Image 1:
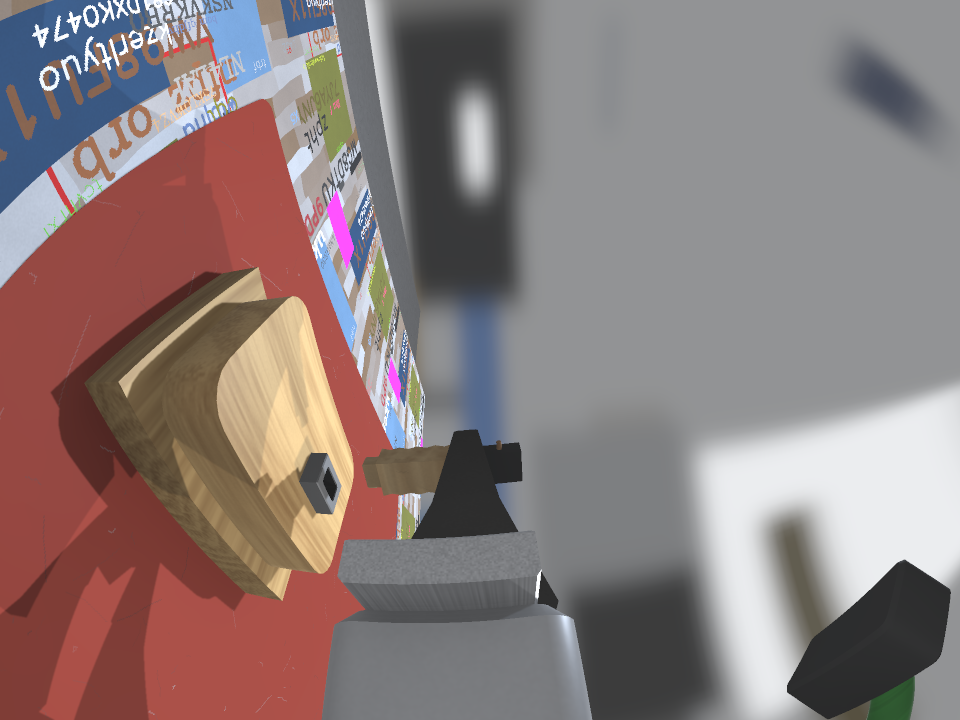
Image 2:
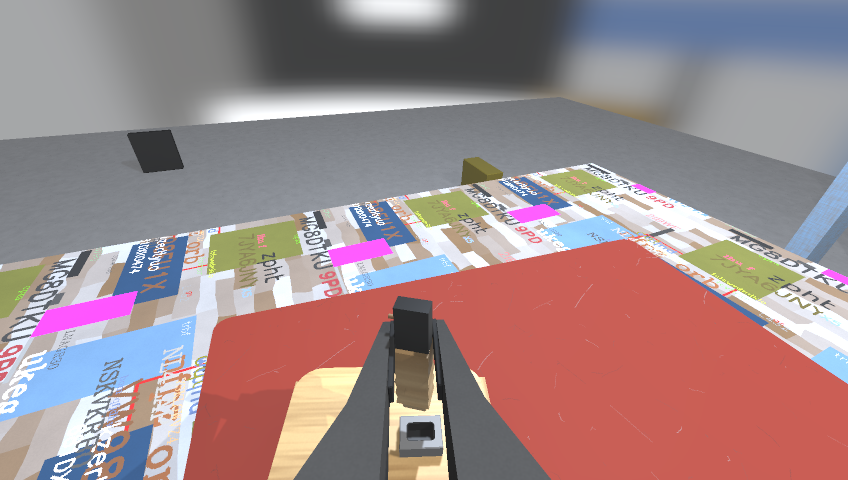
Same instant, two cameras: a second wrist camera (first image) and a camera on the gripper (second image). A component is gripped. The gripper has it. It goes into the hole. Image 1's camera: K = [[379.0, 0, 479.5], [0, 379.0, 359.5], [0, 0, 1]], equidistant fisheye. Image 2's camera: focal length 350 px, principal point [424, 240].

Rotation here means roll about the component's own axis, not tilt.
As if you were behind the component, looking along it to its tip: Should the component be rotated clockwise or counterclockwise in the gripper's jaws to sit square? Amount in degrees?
16° counterclockwise
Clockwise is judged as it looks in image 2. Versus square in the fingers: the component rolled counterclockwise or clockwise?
Clockwise
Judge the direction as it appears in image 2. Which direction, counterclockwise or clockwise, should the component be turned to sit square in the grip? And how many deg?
16° counterclockwise
